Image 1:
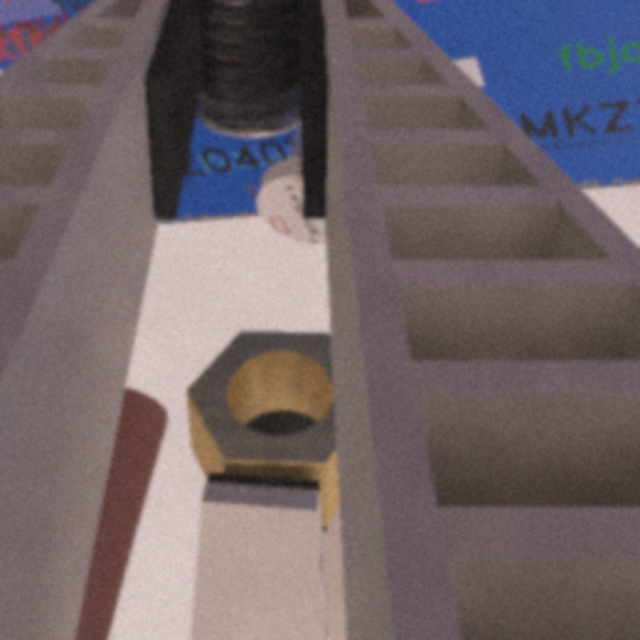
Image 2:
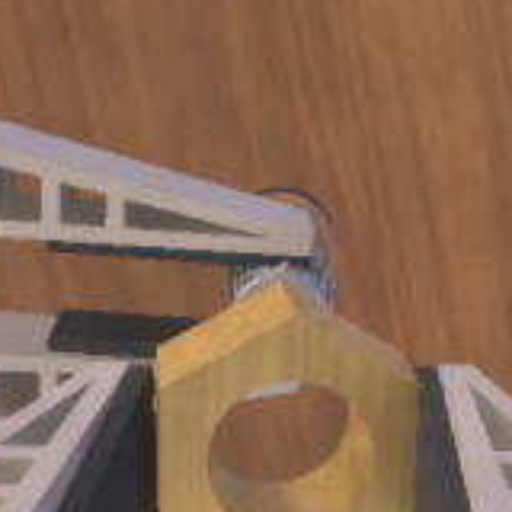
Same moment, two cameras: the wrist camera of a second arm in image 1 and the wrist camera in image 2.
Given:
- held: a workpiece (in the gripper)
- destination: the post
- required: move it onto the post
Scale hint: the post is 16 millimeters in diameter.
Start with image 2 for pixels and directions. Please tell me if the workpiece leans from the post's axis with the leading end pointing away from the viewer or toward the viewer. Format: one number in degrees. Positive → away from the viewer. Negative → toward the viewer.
1

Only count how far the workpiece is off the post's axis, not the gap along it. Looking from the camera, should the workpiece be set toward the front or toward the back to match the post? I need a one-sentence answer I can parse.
It should be set toward the back.

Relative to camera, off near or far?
Near

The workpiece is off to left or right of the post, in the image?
Left

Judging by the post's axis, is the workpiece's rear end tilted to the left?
No

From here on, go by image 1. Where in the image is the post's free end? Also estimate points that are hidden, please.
(252,113)

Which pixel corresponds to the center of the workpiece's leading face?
(279,391)

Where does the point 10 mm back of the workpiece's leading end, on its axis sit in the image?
(281,435)

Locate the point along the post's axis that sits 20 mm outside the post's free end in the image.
(254,237)

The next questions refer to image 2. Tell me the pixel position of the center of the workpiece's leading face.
(275,413)

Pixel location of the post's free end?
(282,324)

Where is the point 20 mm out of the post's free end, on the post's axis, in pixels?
(282,367)

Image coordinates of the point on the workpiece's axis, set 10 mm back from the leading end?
(286,447)

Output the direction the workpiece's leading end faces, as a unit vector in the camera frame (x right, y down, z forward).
[-0.14, -0.37, 0.92]

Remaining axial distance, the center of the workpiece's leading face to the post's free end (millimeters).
47.1 mm

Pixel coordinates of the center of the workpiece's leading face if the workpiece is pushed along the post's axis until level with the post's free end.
(276,298)

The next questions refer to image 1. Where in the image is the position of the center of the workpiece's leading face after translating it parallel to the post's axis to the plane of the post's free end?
(279,117)

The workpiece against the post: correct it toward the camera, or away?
away

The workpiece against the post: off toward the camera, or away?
toward the camera
